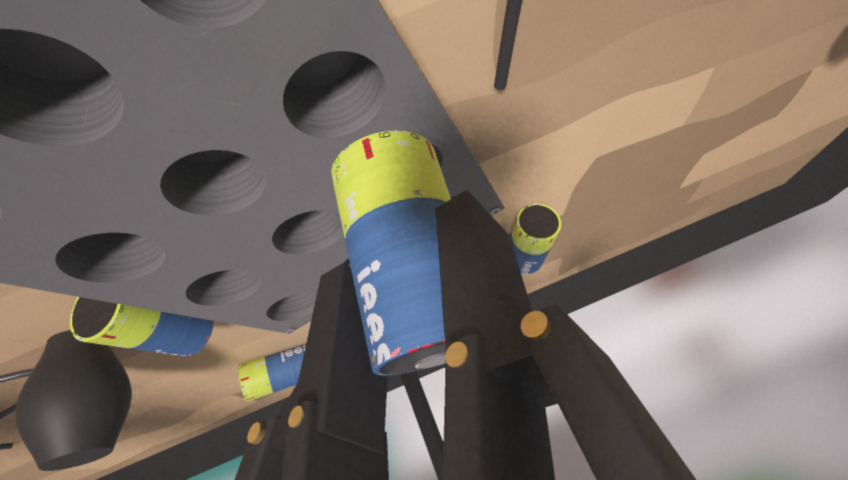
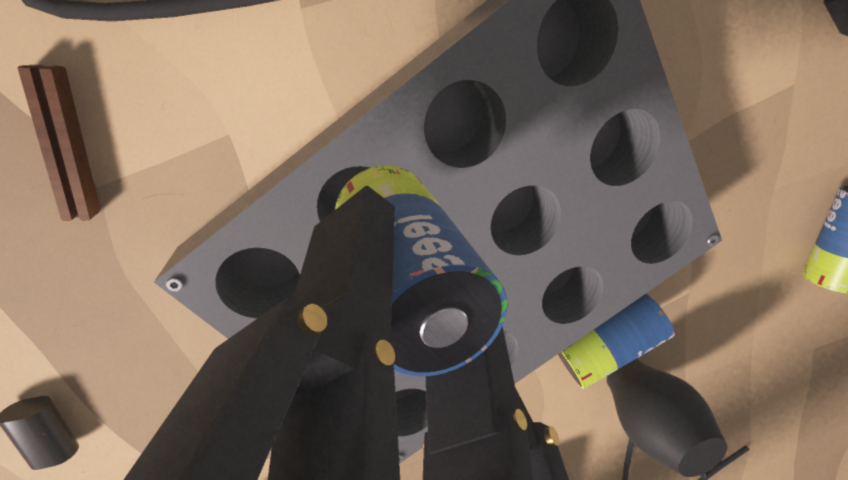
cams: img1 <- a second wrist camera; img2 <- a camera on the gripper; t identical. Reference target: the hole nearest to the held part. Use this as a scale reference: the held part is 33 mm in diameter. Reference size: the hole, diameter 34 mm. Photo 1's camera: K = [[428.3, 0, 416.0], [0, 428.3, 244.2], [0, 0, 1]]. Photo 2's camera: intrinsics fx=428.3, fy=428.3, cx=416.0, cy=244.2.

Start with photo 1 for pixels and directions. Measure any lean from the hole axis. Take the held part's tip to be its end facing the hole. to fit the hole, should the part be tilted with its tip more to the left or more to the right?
left

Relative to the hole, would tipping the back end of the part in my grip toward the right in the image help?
Yes

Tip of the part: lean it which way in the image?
Left

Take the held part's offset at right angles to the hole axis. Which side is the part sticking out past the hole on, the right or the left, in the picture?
right

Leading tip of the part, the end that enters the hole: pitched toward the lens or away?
Toward the lens

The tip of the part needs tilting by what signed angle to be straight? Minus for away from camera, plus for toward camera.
-3°

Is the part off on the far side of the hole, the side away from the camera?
Yes
